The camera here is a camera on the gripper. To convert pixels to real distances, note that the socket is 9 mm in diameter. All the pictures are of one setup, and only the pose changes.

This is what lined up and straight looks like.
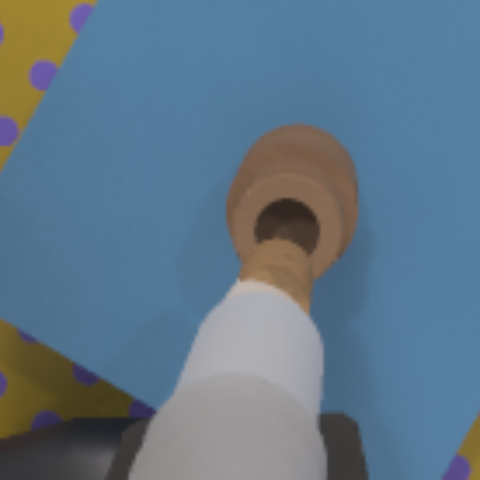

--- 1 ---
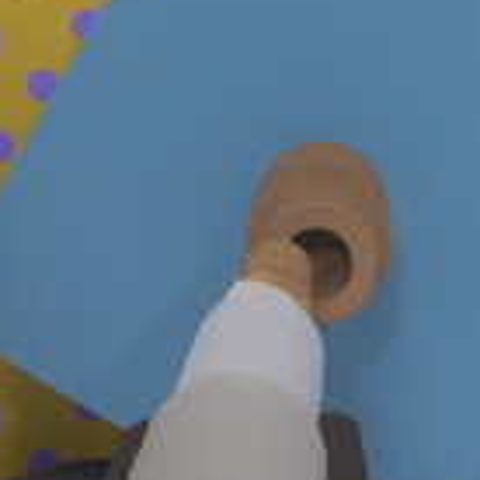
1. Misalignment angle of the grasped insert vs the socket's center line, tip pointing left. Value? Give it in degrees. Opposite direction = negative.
0
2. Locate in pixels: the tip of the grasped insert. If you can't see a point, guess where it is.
(277, 274)
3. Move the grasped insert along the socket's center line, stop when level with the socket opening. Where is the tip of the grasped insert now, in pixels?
(278, 266)

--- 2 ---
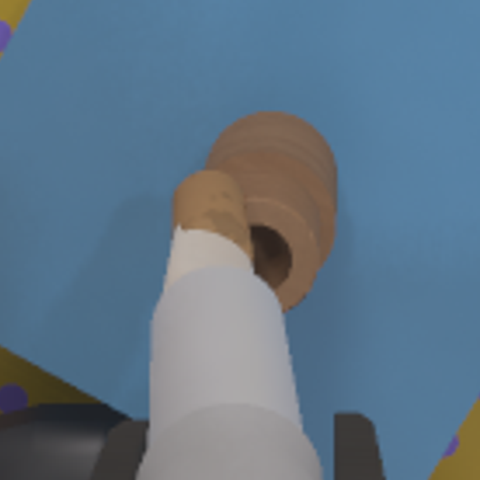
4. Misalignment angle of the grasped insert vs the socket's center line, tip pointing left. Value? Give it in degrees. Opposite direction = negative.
9
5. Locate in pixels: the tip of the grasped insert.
(208, 203)
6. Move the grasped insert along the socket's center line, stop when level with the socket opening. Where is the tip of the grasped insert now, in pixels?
(211, 195)

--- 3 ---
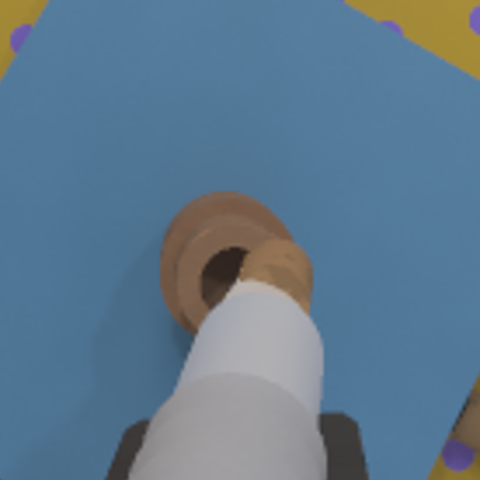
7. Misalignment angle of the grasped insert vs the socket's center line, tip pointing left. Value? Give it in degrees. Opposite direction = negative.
-8
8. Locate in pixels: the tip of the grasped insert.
(277, 274)
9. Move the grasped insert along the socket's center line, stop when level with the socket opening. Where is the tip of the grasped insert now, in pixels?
(269, 263)

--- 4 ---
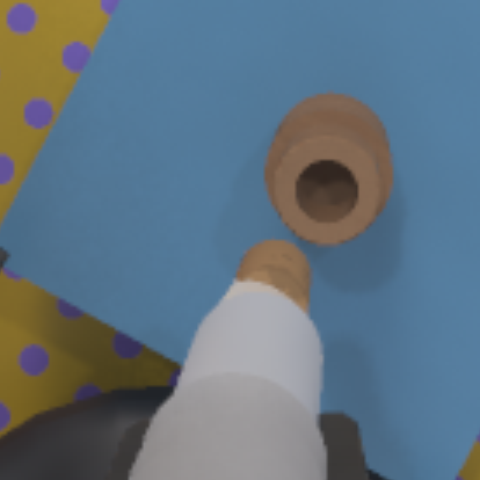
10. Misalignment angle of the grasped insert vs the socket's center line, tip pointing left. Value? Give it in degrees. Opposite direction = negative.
0
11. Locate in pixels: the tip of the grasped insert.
(274, 275)
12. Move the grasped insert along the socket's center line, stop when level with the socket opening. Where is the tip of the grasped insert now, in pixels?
(287, 221)
